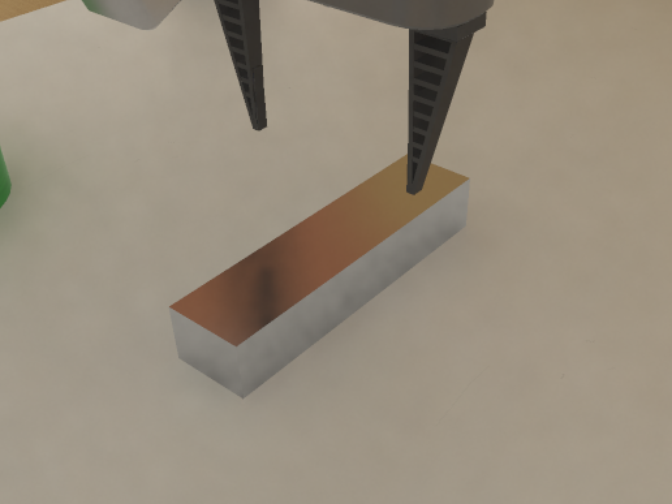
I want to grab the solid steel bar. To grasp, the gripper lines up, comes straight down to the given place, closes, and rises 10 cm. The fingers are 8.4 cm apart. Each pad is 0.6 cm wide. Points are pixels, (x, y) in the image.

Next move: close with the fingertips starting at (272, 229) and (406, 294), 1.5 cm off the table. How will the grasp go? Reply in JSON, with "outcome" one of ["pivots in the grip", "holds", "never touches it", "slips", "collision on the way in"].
{"outcome": "holds"}
